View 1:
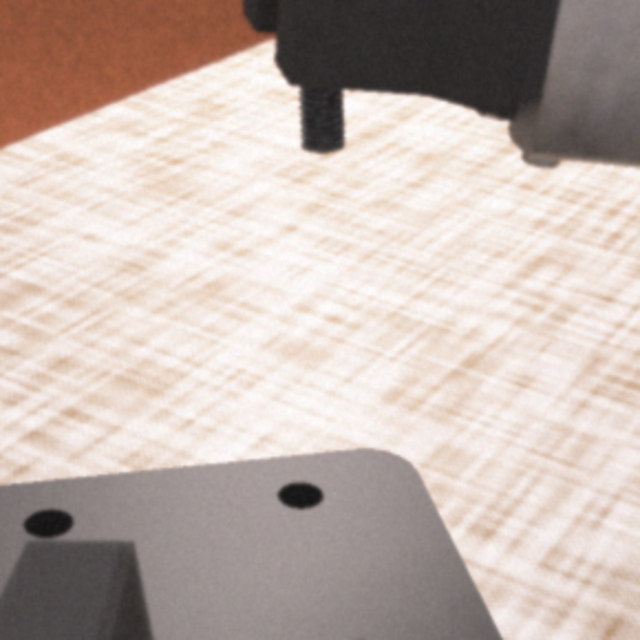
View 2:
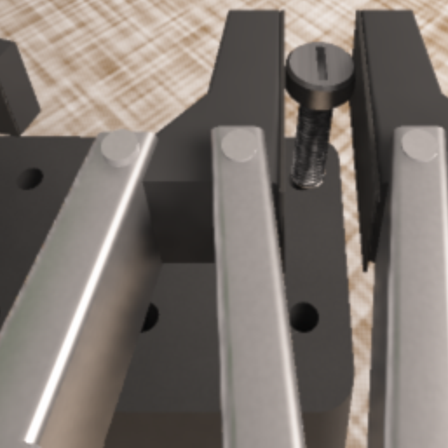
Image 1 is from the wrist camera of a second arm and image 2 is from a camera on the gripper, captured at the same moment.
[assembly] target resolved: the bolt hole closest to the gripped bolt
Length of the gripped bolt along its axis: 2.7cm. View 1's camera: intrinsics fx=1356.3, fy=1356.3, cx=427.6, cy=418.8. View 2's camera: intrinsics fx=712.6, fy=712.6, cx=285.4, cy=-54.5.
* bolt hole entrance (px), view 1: (300, 495)
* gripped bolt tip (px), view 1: (323, 147)
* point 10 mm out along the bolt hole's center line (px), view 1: (302, 439)
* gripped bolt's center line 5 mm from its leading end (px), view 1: (321, 108)
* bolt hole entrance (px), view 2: (303, 317)
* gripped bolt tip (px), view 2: (307, 175)
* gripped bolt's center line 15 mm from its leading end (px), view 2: (315, 116)
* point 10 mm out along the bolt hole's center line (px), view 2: (304, 294)
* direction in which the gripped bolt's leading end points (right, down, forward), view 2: [-0.06, 0.84, 0.55]
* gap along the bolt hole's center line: 54.7 mm
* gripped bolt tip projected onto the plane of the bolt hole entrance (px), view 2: (303, 322)
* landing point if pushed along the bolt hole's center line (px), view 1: (308, 495)
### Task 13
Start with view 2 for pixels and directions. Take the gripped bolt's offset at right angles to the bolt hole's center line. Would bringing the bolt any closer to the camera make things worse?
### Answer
Yes
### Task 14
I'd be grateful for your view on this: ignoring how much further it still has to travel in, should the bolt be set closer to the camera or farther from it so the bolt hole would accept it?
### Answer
farther
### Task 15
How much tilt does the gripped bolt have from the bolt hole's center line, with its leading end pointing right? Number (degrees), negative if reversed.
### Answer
-4
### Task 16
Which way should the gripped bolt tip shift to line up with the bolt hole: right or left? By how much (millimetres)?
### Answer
0.1 mm right
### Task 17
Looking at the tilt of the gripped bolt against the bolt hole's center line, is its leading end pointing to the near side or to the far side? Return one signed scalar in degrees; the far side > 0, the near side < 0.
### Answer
-4
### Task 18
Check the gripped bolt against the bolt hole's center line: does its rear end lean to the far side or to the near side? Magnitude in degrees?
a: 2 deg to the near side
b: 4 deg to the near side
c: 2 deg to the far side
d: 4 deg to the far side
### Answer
d
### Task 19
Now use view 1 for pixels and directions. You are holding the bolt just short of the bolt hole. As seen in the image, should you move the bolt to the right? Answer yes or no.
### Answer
No
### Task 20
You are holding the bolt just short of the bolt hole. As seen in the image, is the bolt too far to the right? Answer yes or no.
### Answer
Yes
